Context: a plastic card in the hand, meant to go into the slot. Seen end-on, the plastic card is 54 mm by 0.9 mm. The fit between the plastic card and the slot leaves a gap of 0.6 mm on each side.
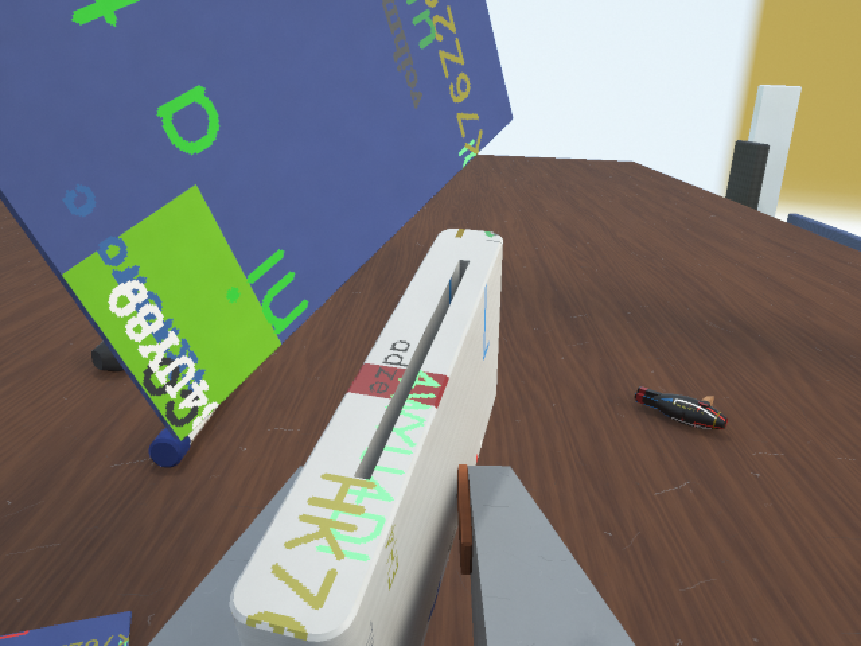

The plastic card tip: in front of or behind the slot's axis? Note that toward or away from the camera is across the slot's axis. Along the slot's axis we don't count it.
In front
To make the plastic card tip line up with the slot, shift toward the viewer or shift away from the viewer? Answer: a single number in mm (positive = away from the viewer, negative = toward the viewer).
23.3
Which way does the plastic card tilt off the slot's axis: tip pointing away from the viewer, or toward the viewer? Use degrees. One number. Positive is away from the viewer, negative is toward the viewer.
1
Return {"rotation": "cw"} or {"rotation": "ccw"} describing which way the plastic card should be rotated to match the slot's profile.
{"rotation": "ccw"}
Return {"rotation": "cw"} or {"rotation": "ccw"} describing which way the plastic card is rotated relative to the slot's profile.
{"rotation": "cw"}
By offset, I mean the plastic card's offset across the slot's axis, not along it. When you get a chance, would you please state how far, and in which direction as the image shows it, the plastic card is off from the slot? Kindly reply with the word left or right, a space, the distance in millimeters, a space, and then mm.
left 4.0 mm
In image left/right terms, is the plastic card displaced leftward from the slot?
Yes
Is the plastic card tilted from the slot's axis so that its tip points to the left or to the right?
Right
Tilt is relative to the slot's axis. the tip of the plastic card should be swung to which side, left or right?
left
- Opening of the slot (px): [424, 345]
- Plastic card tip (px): [385, 241]
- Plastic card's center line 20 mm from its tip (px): [304, 28]
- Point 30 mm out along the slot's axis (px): [418, 149]
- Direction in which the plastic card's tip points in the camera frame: [0.29, 0.78, 0.55]
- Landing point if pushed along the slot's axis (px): [399, 458]
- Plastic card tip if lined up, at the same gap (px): [418, 156]
